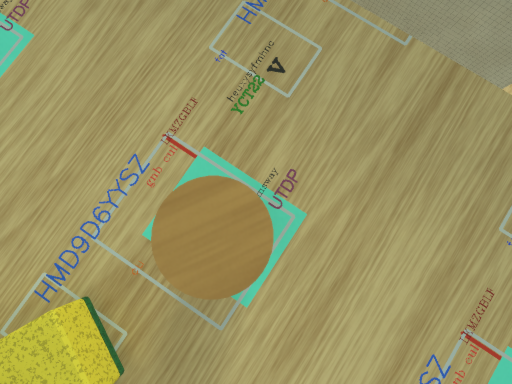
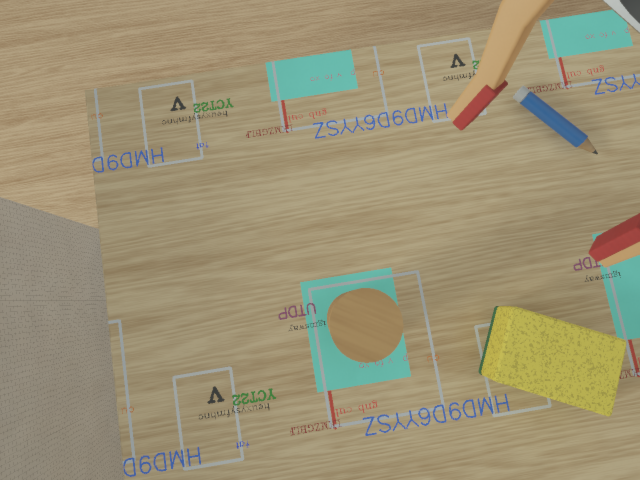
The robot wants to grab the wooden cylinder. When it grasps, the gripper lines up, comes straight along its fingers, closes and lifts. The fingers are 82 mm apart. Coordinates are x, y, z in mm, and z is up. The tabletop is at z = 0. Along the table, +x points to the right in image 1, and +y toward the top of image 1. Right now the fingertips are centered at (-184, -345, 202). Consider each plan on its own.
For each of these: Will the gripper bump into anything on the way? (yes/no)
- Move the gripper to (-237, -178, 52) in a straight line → yes
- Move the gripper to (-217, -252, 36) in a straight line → yes
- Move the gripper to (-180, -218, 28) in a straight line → yes
